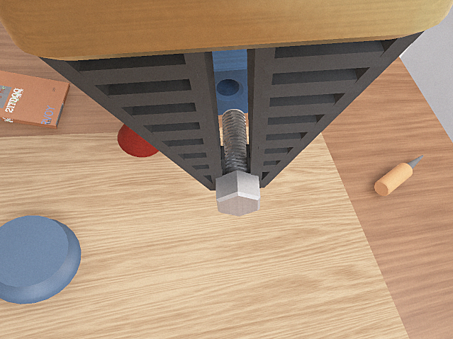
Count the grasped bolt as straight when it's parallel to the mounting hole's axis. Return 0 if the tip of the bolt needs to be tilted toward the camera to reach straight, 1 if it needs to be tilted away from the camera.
0
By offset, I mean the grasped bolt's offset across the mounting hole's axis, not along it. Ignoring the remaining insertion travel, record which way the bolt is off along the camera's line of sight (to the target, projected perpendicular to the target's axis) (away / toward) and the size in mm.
Toward, 6.1 mm
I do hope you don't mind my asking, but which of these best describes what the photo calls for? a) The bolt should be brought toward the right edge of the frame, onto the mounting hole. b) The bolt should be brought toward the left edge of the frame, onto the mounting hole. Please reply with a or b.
b
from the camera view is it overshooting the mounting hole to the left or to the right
to the right
